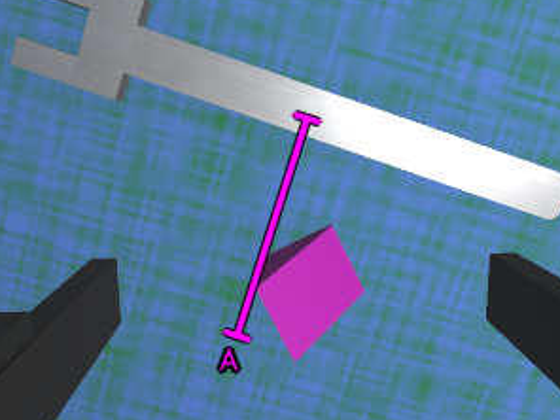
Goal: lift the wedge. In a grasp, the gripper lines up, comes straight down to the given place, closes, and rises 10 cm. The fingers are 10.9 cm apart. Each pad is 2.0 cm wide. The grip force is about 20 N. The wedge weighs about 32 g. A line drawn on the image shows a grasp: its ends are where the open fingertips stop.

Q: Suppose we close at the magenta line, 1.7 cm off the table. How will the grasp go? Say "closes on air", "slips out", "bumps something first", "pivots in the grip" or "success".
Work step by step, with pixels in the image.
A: Open fingertips: (237, 335) and (307, 118)
Way in: clear.
The fingers overlap it by 2.2 cm from their tips.
They meet a corner or a slope.
That's too steep for friction to hold.
Answer: slips out
